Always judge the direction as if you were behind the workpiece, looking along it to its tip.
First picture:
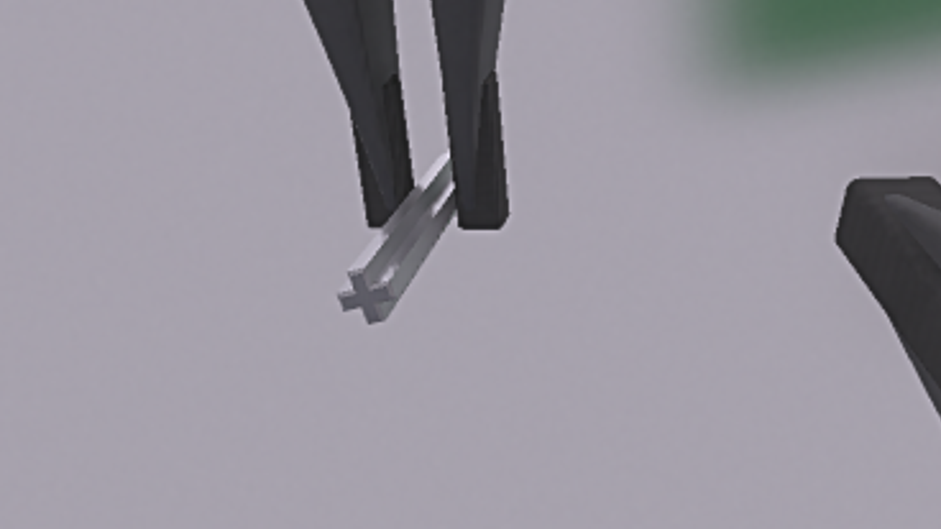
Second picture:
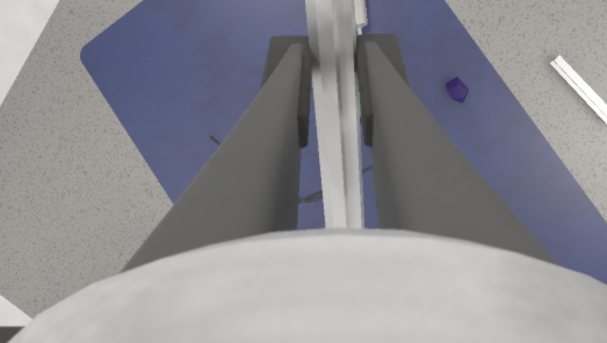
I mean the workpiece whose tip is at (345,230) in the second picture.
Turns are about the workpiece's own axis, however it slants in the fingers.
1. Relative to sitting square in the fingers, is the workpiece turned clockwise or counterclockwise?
Clockwise
